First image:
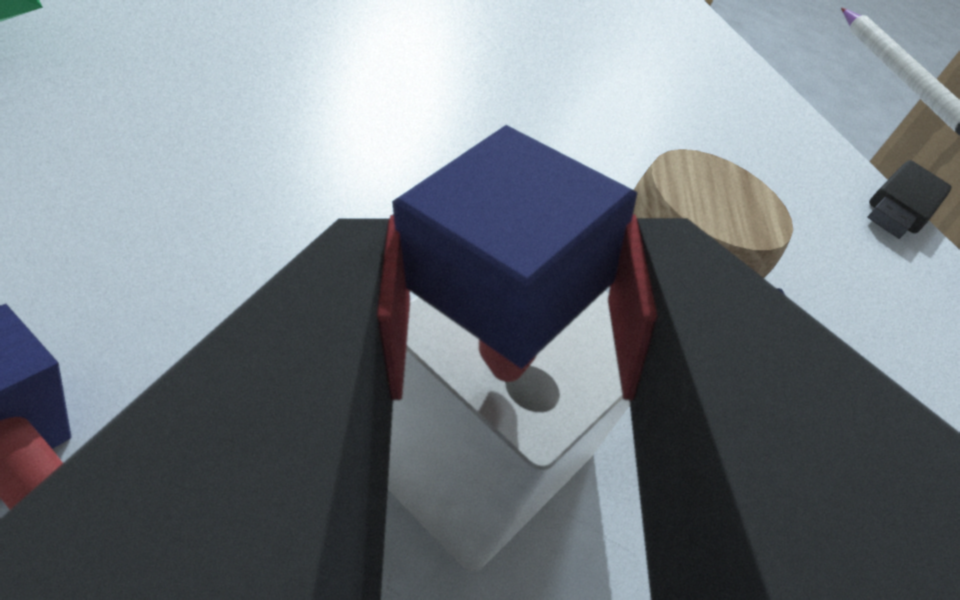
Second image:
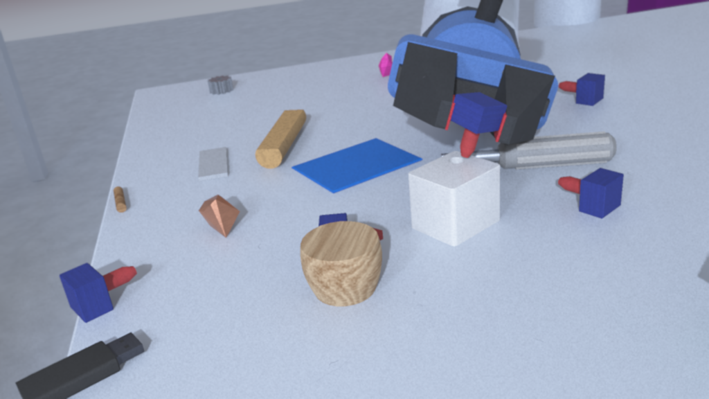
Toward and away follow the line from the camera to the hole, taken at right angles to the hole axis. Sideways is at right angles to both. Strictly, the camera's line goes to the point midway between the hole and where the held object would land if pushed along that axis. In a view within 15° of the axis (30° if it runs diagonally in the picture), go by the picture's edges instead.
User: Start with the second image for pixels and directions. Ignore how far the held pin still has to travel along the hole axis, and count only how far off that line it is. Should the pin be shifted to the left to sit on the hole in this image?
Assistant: Yes
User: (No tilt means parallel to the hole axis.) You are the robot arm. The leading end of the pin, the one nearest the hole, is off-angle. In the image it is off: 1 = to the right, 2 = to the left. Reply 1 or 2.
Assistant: 2
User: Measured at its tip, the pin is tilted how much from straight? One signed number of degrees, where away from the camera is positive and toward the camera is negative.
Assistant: -2°
